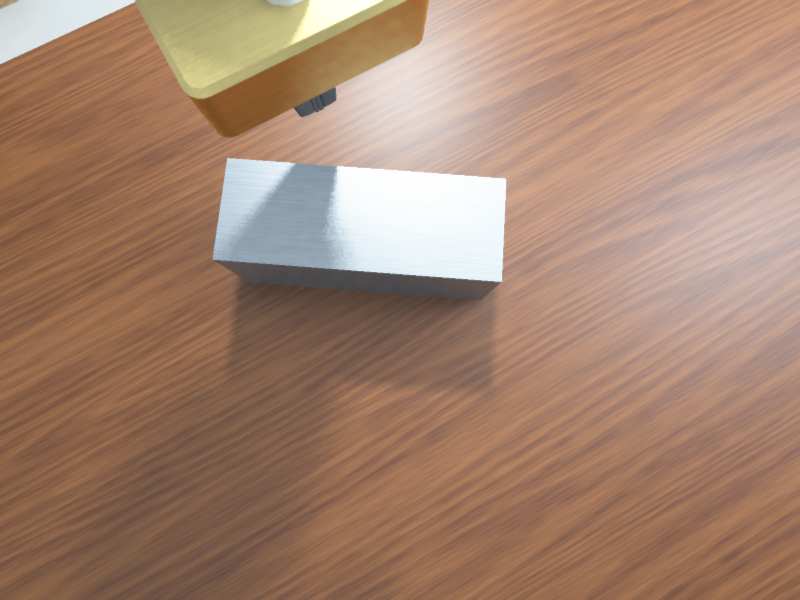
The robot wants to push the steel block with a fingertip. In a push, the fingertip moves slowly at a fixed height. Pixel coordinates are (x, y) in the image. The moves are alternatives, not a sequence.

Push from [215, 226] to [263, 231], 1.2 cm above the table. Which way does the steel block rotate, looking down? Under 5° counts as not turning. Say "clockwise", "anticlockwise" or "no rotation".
no rotation

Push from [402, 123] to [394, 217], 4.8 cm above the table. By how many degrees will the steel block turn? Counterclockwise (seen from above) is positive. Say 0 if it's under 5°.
-17

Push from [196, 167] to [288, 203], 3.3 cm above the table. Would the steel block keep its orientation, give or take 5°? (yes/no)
yes
